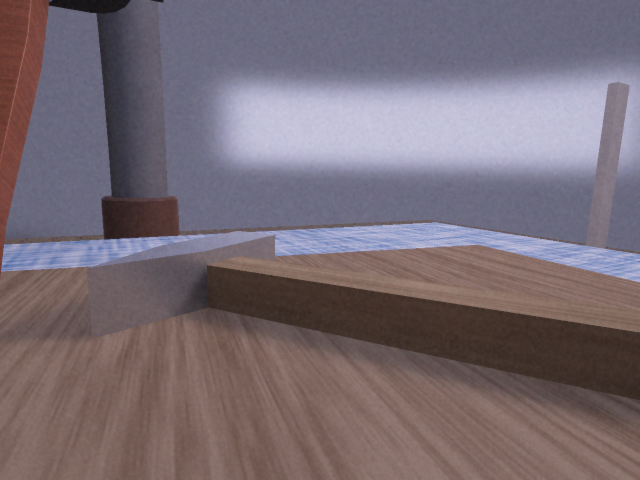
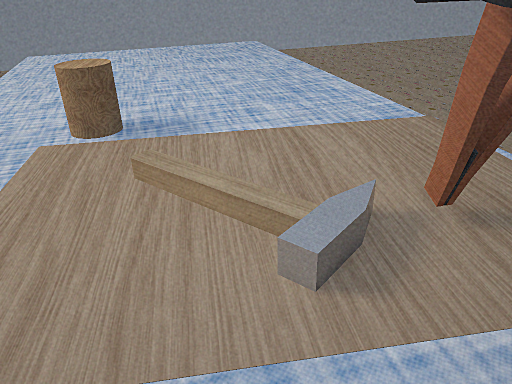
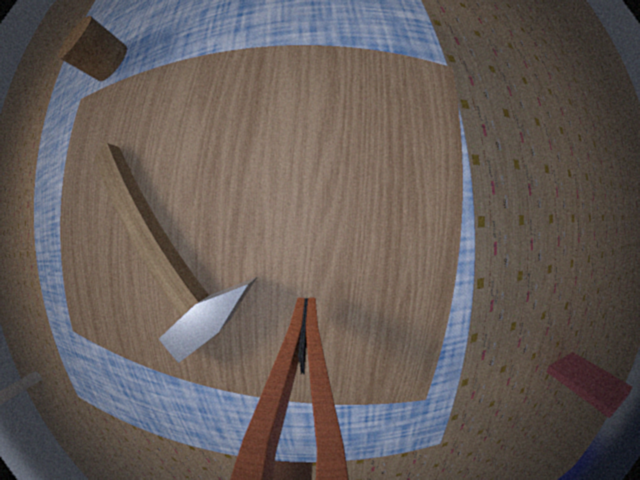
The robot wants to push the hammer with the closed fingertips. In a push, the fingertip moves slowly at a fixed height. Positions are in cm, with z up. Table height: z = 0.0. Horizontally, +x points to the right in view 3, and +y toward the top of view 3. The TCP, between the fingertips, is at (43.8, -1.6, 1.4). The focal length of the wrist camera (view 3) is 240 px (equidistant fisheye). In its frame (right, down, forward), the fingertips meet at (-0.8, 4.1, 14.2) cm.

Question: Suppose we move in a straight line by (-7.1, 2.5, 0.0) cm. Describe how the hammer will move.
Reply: It slides, and turns counterclockwise by about 40° (seen from above).

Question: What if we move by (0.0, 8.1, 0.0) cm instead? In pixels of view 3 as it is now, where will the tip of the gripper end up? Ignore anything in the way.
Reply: (306, 172)

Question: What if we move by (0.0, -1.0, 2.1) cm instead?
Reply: (304, 337)

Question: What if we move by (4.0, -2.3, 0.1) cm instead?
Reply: (370, 341)
